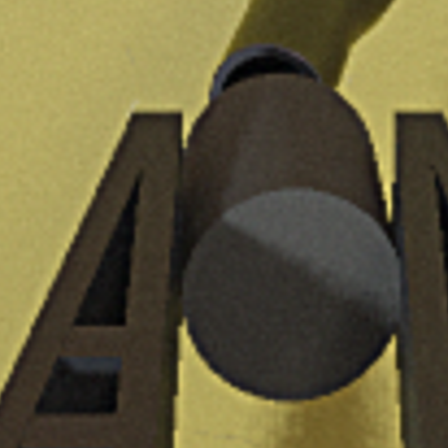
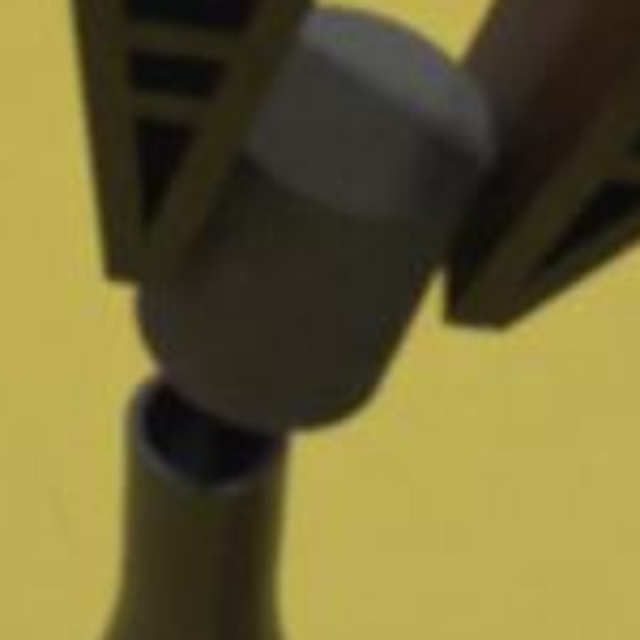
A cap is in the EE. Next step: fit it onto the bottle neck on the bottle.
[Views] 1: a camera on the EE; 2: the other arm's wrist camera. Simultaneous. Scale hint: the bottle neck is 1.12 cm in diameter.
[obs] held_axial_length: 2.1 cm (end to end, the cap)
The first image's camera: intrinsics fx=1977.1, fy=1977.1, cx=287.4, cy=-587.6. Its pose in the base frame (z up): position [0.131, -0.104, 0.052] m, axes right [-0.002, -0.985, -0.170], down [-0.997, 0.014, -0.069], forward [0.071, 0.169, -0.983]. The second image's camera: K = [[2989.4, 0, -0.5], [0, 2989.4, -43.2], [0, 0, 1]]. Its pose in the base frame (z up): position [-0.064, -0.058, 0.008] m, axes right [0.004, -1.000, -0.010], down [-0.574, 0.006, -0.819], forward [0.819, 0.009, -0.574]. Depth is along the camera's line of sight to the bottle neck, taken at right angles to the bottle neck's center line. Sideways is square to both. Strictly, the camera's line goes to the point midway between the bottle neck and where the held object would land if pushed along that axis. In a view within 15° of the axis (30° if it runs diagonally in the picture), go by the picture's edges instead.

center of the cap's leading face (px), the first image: (278, 166)
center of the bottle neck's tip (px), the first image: (267, 103)
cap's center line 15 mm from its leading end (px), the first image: (288, 255)
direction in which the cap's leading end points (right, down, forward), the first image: [-0.06, -0.09, 0.99]
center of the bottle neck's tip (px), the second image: (209, 421)
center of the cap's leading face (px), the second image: (260, 327)
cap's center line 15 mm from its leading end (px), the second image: (328, 174)
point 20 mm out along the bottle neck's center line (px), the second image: (221, 222)
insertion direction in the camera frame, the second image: [0.01, 0.72, 0.69]
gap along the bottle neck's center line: 11 mm
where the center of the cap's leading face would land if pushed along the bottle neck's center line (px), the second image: (252, 430)
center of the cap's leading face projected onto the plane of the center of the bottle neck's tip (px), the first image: (298, 113)
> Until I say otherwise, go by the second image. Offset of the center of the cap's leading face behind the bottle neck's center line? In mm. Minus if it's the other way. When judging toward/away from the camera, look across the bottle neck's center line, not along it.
0
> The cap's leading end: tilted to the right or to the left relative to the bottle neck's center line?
left
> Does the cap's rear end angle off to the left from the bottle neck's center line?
no
